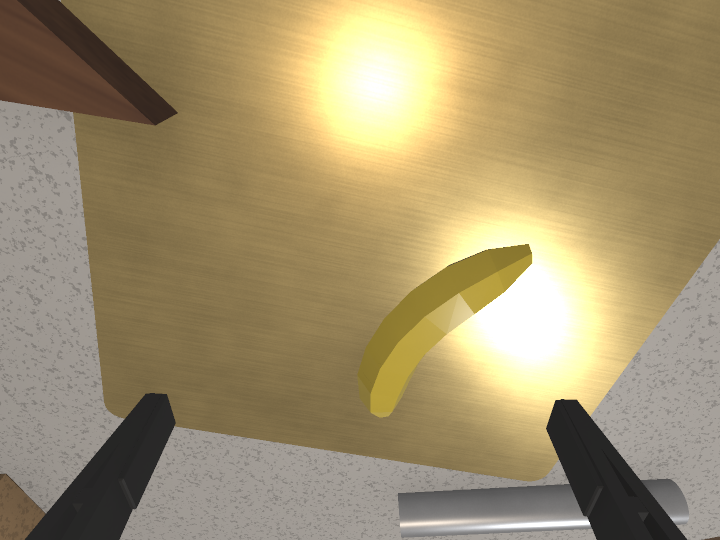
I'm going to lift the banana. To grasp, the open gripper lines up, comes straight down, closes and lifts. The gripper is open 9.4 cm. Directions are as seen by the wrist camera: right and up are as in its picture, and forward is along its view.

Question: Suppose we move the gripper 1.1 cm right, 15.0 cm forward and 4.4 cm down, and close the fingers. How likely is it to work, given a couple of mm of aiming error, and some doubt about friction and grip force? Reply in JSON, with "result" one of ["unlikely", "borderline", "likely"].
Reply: {"result": "borderline"}

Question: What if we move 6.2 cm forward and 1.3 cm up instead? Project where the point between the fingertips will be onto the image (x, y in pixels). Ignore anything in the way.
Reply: (361, 325)

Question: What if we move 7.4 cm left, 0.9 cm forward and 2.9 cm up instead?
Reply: (87, 294)
